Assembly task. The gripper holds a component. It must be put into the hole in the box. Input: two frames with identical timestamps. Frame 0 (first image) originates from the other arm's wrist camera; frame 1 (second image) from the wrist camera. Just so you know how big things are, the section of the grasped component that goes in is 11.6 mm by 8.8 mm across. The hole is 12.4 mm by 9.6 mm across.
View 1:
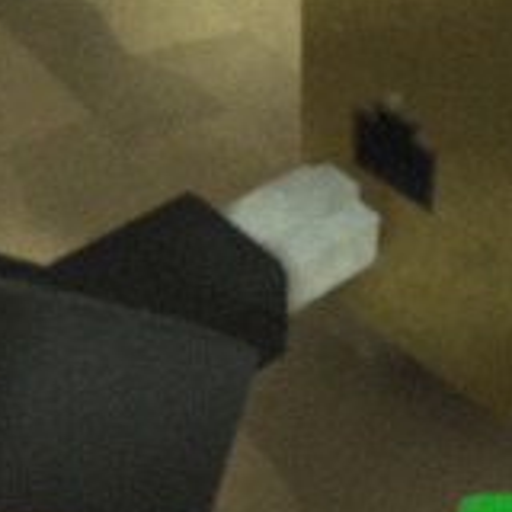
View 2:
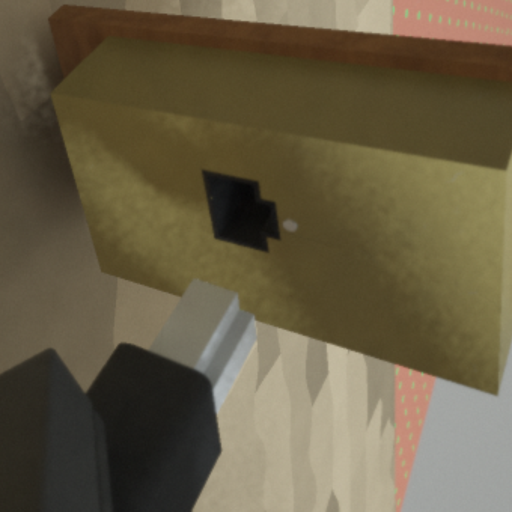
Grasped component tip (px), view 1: [341, 211]
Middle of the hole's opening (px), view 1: [392, 158]
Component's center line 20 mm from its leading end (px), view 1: [201, 293]
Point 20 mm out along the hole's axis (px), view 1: [270, 228]
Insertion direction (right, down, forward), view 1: [0.72, -0.48, 0.51]
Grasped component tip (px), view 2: [219, 312]
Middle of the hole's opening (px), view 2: [235, 211]
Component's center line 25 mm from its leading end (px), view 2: [134, 459]
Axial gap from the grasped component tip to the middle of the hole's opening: 14.4 mm
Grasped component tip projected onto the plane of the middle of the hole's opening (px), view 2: [259, 245]
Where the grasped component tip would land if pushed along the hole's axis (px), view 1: [429, 159]

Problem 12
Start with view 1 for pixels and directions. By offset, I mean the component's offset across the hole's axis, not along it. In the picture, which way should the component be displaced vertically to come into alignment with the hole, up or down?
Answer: Up

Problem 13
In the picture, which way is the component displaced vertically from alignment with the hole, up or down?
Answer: Down

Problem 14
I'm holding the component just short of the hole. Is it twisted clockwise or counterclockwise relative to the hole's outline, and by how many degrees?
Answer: Clockwise, 3.1 degrees.

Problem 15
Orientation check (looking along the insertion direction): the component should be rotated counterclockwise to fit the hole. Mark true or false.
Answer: True

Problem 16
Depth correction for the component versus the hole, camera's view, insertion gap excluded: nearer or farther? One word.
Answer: farther

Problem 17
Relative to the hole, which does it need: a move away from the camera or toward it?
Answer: away
